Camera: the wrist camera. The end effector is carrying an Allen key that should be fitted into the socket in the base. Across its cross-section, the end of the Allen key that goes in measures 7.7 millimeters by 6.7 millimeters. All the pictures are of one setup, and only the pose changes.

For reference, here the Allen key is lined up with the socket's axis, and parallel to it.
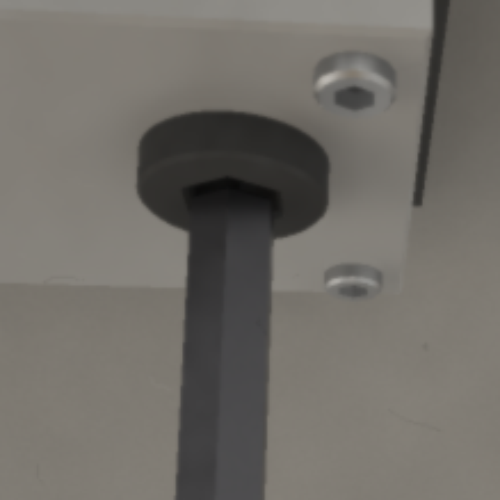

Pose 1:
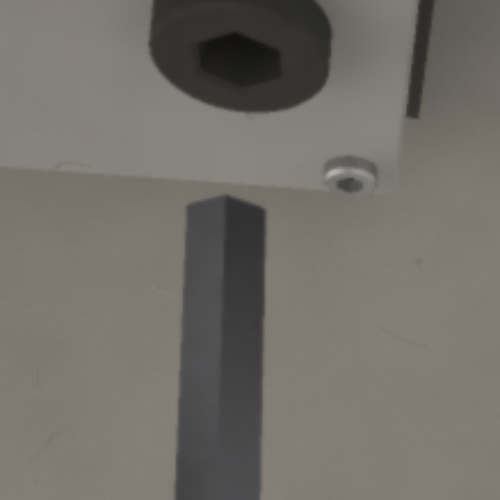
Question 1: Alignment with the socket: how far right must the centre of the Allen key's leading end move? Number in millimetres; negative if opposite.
0.0
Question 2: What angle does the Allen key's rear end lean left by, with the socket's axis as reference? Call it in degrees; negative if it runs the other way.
-3
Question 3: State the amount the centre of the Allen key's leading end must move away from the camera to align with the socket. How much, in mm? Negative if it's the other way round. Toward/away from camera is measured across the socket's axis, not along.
0.1
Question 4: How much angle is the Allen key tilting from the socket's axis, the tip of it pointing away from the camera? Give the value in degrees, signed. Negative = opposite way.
2

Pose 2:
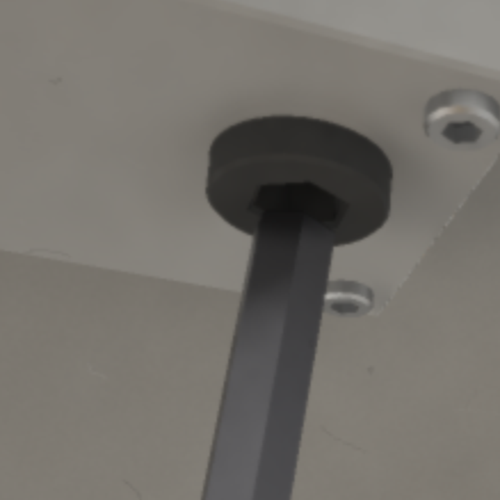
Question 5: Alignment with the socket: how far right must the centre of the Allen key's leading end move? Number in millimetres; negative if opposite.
0.1
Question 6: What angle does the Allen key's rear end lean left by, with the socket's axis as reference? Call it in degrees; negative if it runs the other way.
5
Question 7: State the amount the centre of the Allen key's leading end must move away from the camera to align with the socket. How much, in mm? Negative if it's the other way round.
-1.7
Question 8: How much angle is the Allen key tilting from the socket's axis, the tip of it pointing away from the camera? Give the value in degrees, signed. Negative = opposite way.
3

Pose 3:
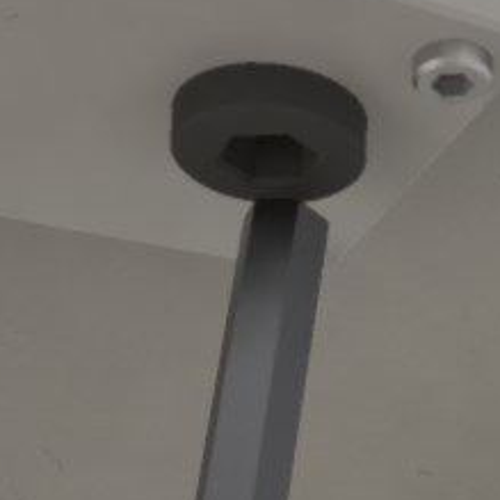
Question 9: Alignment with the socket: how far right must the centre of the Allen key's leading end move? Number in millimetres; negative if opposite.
-1.7
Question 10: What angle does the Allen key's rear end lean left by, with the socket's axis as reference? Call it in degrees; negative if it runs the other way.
7
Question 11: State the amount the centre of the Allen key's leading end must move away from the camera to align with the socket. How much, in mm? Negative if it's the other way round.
-4.7
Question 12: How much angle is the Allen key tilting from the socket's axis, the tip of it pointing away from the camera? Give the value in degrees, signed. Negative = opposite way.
1

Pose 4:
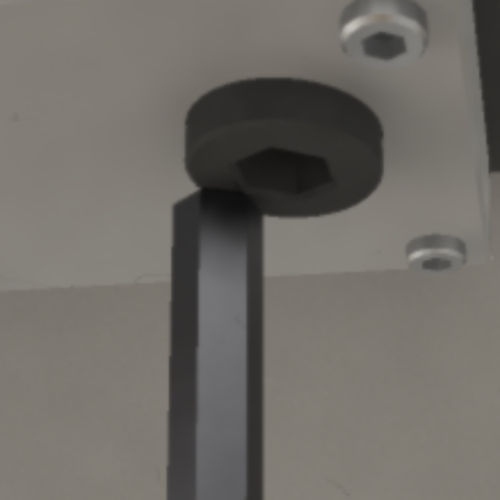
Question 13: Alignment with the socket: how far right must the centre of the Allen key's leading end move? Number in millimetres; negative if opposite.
5.4
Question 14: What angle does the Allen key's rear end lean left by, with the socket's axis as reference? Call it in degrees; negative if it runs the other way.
-1
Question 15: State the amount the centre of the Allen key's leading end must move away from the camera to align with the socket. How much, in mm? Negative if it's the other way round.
-4.9
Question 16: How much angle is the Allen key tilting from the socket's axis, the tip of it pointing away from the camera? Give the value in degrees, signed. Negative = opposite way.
0

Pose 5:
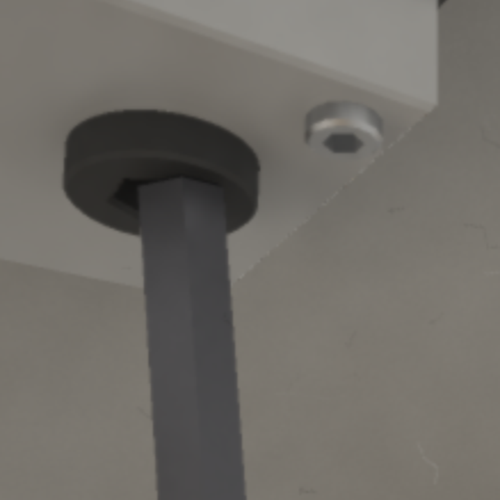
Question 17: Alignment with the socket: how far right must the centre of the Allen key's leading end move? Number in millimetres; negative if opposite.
-1.4
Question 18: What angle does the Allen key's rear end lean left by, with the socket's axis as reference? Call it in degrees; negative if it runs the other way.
-7
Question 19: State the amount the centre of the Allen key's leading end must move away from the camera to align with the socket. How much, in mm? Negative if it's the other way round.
3.7
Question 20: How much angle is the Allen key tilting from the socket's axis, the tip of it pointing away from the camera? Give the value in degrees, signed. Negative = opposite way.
-4

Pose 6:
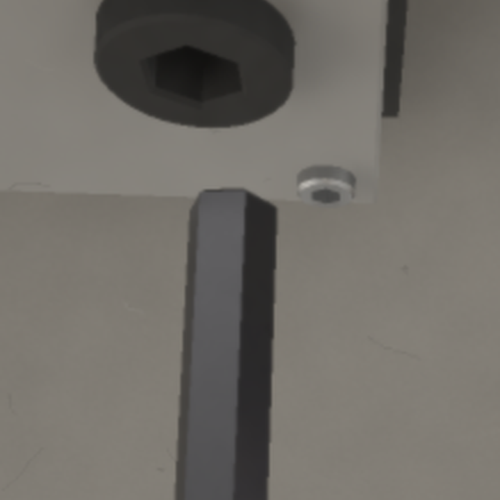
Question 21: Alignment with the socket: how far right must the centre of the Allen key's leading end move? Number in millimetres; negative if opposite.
-3.7
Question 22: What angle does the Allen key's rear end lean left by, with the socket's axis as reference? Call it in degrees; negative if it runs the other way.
0
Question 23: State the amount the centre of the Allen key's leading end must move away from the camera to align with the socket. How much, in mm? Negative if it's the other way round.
-4.4
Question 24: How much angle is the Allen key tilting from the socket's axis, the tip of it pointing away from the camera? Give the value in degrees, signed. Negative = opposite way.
0

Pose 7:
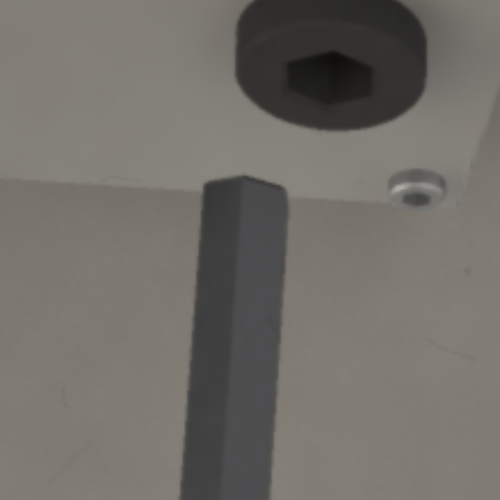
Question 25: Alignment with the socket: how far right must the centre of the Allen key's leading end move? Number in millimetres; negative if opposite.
6.7
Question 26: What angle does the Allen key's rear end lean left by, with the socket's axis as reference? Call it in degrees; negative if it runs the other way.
2
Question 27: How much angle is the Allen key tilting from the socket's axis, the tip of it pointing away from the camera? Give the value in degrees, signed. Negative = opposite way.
-5
